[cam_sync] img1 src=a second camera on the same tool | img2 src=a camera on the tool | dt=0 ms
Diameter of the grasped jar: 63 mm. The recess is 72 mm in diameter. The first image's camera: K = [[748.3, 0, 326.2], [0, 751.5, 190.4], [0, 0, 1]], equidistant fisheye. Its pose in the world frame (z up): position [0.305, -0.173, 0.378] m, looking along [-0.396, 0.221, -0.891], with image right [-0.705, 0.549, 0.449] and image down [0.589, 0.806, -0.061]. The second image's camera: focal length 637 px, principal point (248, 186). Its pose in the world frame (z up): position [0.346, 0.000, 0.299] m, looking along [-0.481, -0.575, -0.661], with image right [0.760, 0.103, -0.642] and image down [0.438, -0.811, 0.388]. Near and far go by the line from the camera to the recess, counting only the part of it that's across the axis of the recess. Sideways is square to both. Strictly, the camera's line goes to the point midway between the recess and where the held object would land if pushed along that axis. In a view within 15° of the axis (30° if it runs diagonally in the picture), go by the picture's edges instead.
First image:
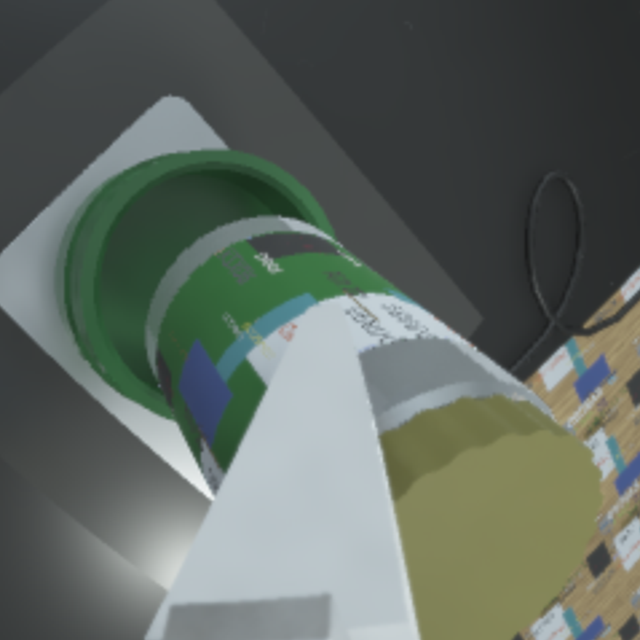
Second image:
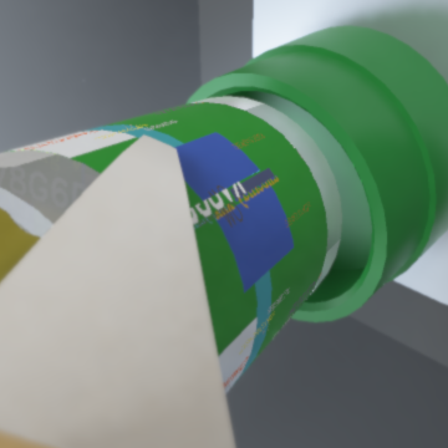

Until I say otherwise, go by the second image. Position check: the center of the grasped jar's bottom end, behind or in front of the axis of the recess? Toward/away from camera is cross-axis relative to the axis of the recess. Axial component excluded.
In front

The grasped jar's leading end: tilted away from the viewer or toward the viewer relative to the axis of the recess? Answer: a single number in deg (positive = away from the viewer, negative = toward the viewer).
19

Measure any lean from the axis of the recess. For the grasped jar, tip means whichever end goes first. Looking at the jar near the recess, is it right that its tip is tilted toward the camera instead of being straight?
No
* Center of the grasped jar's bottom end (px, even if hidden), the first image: (254, 322)
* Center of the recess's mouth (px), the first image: (220, 289)
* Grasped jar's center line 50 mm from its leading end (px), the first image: (331, 415)
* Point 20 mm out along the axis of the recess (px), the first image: (243, 293)
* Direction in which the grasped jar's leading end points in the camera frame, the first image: [-0.42, -0.27, 0.87]
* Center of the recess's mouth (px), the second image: (267, 204)
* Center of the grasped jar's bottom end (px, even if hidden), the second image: (236, 206)
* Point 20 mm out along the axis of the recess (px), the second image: (224, 232)
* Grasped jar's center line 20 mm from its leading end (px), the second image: (202, 228)
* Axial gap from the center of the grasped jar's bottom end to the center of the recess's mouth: 17.5 mm
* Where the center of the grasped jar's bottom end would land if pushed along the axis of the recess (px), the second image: (274, 183)
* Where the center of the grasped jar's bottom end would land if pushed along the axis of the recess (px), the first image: (233, 316)

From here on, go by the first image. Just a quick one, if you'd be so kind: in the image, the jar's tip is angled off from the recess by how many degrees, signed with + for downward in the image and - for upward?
-19°

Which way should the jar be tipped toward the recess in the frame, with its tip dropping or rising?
dropping
